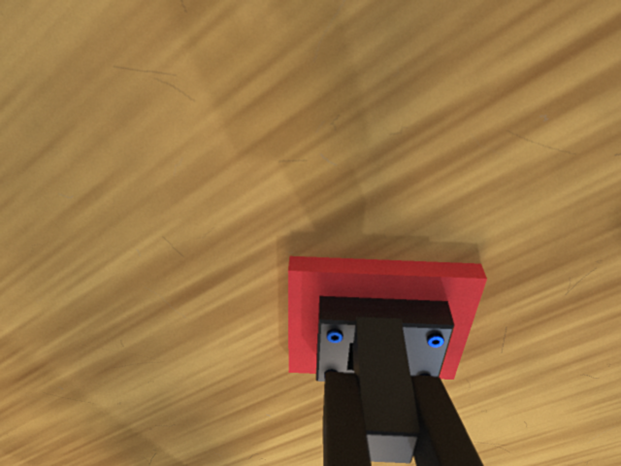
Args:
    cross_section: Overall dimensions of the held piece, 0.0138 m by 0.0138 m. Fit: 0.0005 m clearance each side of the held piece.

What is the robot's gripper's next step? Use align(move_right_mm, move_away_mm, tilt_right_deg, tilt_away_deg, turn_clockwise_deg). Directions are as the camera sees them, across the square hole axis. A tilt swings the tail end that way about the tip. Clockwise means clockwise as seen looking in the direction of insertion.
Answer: align(-2.9, 16.5, 0, 0, 0)
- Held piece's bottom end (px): (376, 331)
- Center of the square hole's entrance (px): (369, 357)
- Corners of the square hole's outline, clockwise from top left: (349, 342), (394, 344), (388, 372), (346, 370)
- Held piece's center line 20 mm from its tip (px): (381, 385)
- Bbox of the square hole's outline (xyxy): [346, 342, 394, 372]
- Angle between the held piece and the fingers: 25°
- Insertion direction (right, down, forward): [0.03, -0.60, 0.80]
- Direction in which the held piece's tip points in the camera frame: [0.03, -0.60, 0.80]
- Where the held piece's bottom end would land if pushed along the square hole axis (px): (375, 323)
